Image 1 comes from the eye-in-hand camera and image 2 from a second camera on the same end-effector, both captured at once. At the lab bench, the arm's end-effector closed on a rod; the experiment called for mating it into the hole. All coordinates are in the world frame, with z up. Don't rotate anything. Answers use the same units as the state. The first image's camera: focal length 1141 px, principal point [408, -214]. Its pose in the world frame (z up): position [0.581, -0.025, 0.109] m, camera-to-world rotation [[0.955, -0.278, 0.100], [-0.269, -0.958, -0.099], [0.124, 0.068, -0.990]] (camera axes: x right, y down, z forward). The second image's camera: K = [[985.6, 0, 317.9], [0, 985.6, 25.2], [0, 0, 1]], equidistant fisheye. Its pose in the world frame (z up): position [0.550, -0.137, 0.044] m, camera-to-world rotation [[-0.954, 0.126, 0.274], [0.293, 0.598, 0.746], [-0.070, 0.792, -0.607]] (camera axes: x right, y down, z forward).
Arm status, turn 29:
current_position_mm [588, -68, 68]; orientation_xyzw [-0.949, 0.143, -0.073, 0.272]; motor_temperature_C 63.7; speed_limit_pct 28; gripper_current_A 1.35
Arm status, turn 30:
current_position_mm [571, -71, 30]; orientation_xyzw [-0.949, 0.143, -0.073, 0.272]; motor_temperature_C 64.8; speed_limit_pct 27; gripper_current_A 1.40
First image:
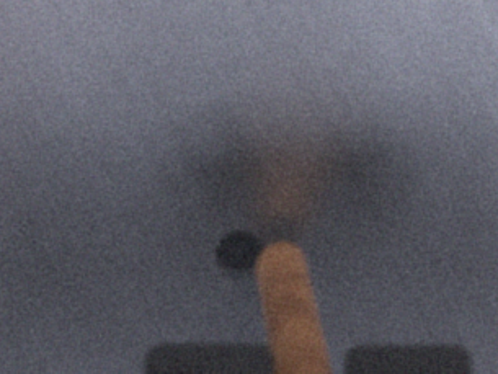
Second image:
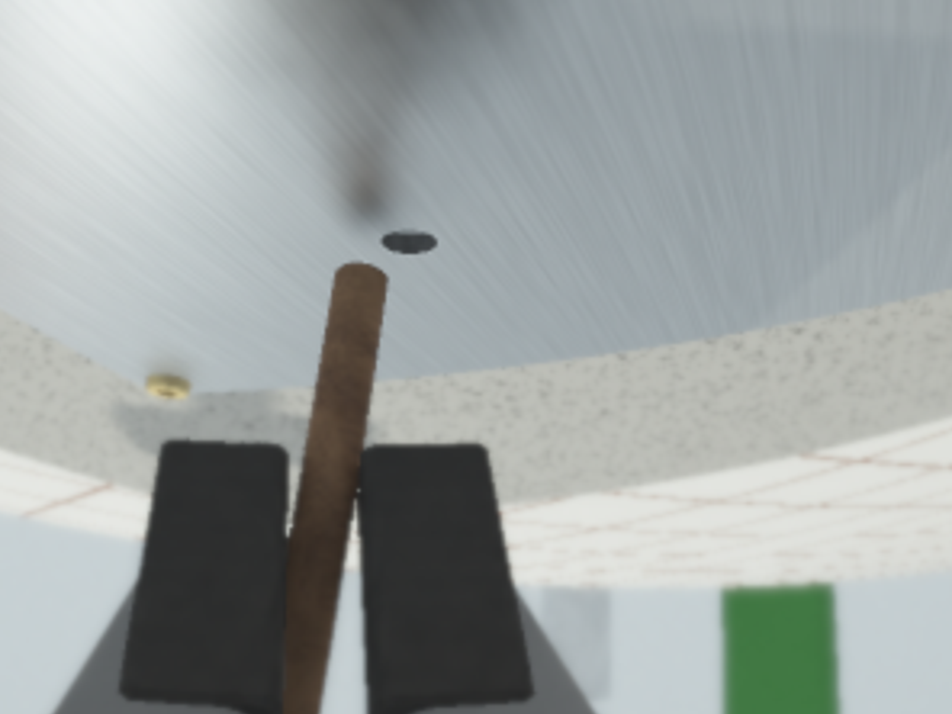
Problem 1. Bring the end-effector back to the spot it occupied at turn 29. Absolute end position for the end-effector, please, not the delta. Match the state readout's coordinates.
[588, -68, 68]
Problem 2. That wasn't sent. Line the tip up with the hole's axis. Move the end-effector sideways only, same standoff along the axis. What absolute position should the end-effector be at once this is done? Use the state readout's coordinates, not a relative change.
[568, -70, 30]
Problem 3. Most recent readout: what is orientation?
[-0.949, 0.143, -0.073, 0.272]
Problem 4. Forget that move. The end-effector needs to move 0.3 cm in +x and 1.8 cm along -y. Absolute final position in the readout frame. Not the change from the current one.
[574, -89, 30]
